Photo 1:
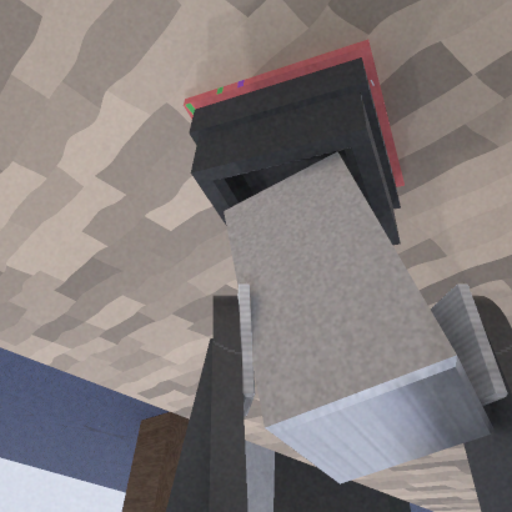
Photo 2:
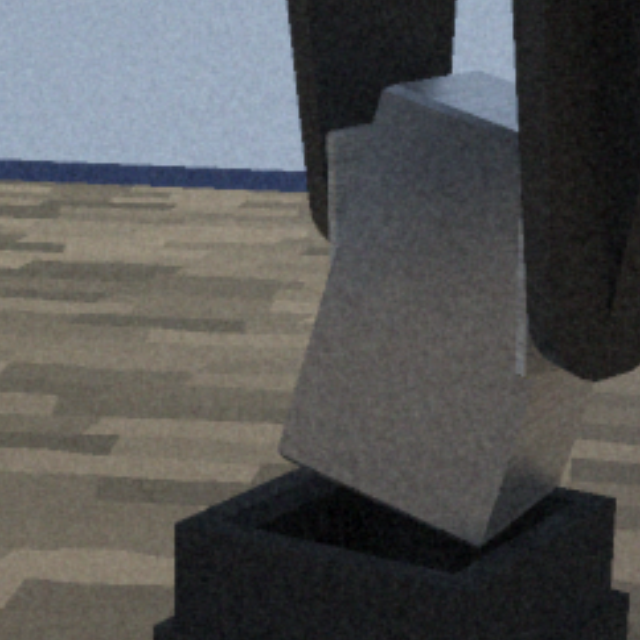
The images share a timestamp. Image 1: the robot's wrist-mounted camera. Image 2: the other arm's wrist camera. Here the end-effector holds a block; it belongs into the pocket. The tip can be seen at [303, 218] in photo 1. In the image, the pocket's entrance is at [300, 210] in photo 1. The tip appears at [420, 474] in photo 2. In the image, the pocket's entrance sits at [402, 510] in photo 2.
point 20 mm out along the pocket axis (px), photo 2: [406, 364]
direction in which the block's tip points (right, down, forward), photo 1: [-0.10, -0.60, 0.80]
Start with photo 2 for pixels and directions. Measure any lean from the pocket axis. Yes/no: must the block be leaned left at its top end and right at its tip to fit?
yes
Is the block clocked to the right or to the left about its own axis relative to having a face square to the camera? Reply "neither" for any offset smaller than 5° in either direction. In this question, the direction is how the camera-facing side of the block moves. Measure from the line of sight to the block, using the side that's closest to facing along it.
left
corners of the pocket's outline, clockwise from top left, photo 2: [241, 519], [363, 462], [556, 501], [447, 566]
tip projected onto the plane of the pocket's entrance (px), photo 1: [303, 204]
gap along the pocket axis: 4.6 mm
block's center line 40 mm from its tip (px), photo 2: [510, 195]
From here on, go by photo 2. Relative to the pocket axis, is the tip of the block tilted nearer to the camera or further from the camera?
further
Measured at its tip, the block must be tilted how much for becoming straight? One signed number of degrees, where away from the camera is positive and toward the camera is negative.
-6°
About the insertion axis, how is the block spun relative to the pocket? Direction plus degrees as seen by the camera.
CCW 6°
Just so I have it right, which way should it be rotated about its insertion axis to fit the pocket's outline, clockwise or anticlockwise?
Clockwise
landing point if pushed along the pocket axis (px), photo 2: [419, 508]
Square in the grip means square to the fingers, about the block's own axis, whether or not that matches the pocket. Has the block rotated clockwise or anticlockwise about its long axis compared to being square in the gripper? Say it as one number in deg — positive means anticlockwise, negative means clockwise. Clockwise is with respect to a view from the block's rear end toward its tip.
31
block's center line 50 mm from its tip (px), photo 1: [386, 428]
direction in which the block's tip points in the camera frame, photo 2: [-0.28, 0.91, 0.31]
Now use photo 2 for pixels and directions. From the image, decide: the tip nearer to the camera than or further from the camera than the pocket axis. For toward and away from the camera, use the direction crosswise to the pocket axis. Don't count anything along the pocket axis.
further
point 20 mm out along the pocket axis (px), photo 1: [301, 276]
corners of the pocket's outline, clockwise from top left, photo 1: [223, 184], [344, 155], [372, 234], [265, 252]
